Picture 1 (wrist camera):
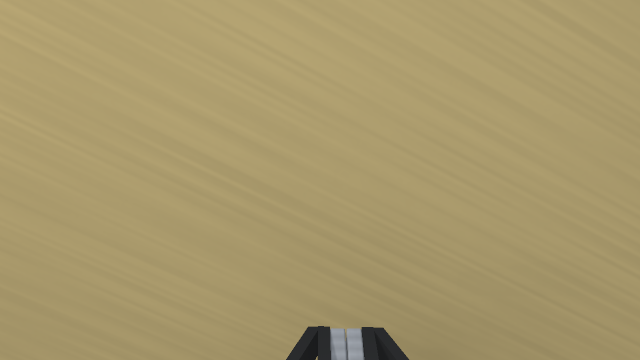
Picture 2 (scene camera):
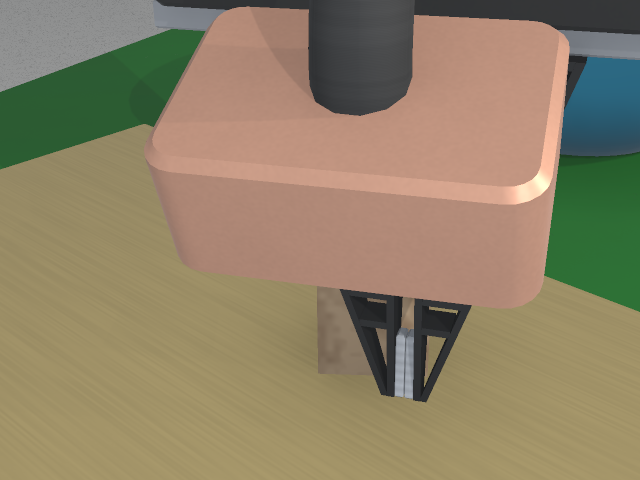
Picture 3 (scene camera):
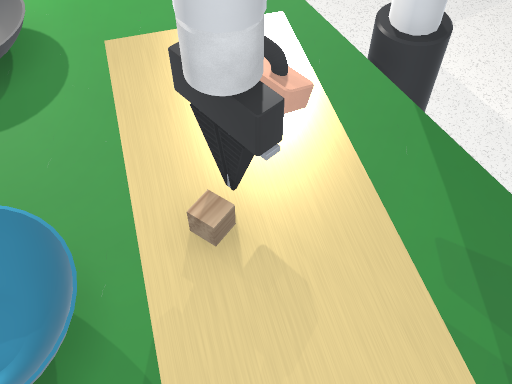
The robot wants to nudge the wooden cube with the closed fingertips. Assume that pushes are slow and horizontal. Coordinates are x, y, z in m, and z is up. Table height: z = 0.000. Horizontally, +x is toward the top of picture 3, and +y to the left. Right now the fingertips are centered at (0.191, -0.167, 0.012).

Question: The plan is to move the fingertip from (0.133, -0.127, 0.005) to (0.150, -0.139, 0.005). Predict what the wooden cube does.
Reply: It slides, and turns clockwise by about 15° (seen from above).
